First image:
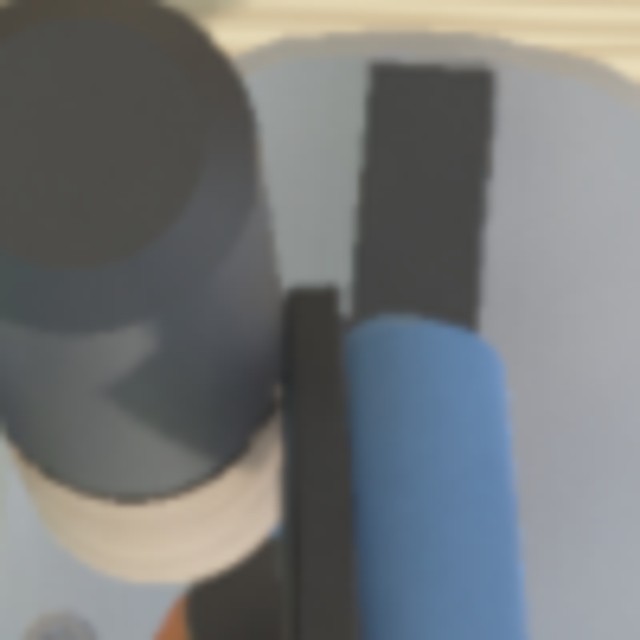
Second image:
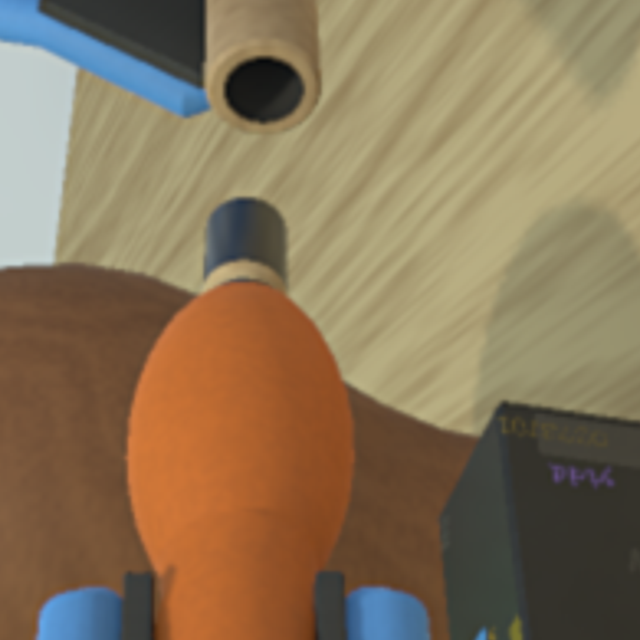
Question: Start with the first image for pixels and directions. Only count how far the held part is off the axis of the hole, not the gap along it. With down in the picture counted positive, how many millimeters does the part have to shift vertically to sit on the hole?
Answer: -2 mm
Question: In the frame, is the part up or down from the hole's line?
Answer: It's down from the line in the frame.
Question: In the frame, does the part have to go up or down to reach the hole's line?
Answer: It has to go up in the frame.
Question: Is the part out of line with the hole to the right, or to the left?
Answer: right
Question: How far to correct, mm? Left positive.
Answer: 3 mm
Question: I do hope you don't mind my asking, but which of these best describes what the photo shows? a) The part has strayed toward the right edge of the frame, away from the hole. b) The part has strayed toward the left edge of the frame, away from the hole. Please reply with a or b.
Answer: a
